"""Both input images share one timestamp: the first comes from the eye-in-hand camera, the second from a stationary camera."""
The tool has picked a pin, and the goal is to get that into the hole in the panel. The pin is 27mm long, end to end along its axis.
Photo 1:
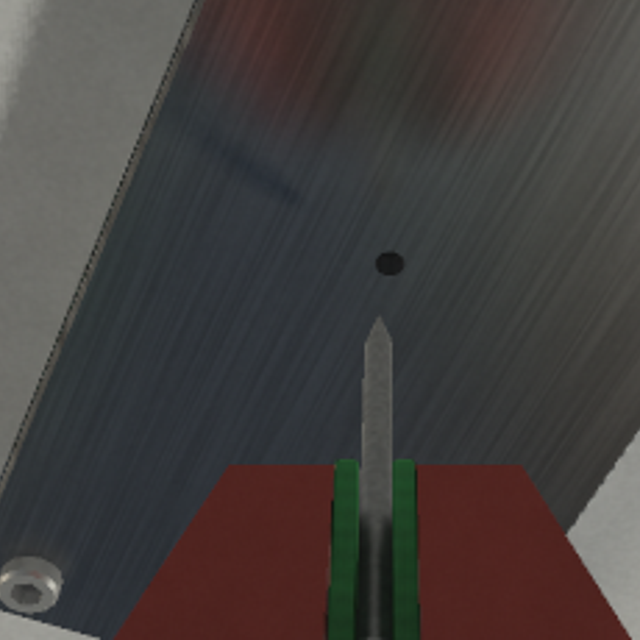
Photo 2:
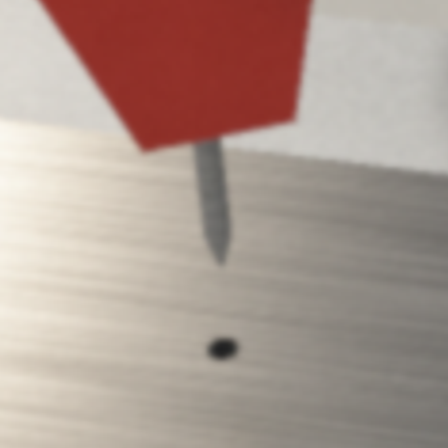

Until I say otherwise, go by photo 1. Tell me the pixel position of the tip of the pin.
(379, 317)

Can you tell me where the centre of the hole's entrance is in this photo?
(390, 263)

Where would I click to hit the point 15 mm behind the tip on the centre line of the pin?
(376, 493)

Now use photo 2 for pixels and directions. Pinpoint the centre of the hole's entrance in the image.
(222, 348)

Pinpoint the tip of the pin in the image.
(221, 266)

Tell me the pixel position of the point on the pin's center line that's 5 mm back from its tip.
(214, 209)

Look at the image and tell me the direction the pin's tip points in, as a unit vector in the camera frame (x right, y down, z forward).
[-0.01, 0.82, 0.58]

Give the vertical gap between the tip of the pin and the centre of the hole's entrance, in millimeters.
7

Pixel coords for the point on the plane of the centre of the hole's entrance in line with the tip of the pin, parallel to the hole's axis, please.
(230, 340)

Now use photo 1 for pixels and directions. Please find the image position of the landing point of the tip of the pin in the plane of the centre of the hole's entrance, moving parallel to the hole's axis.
(380, 257)

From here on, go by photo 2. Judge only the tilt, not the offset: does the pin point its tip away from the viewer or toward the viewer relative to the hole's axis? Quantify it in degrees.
0 deg

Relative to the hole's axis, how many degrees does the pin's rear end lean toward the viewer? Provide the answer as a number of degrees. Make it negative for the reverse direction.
0

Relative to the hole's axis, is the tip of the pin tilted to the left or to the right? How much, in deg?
0 deg

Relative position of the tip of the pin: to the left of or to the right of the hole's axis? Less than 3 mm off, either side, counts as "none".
none

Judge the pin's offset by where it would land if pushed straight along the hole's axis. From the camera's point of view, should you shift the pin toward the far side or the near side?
The near side
